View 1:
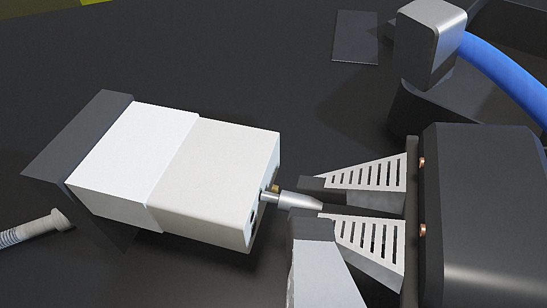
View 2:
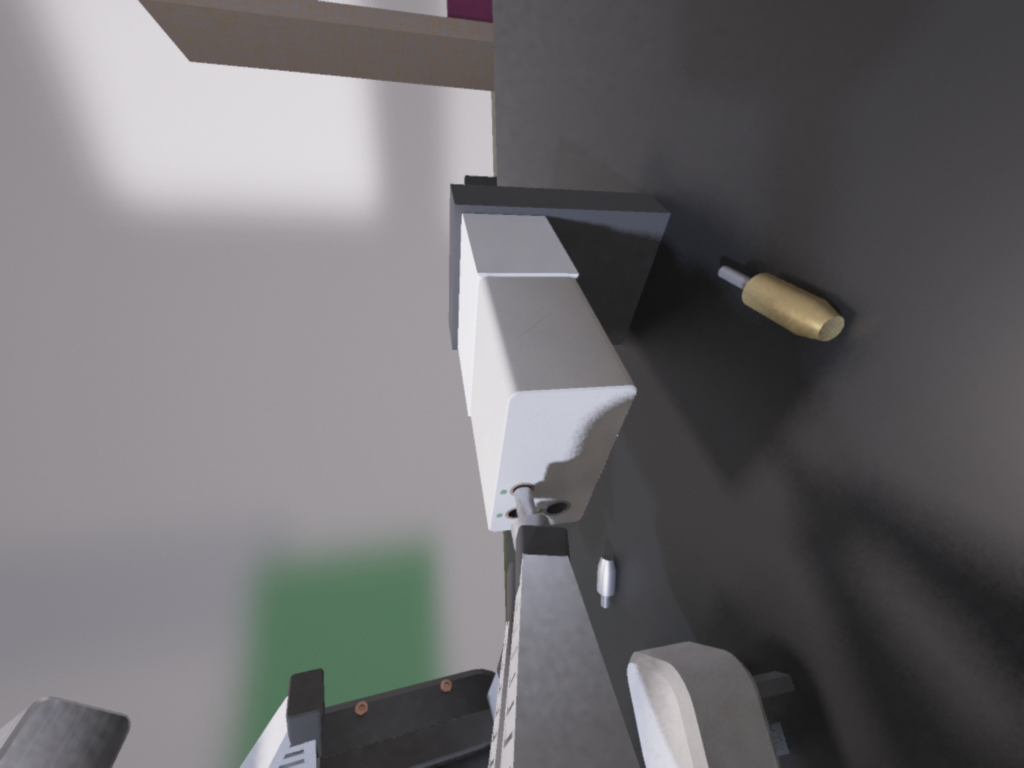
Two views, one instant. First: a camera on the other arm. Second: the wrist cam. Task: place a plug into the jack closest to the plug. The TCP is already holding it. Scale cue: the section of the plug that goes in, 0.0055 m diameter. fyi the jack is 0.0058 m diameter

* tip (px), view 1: [260, 195]
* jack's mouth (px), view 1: [260, 195]
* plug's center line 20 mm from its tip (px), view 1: [296, 203]
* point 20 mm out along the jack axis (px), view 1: [296, 203]
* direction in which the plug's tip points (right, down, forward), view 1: [-0.96, -0.20, 0.19]
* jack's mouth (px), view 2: [522, 489]
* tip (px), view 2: [522, 490]
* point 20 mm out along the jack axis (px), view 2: [537, 555]
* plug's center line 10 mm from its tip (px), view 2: [529, 521]
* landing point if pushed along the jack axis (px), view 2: [522, 489]
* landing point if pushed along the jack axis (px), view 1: [260, 195]

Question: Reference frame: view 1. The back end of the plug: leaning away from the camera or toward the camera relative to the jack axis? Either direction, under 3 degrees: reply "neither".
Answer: neither
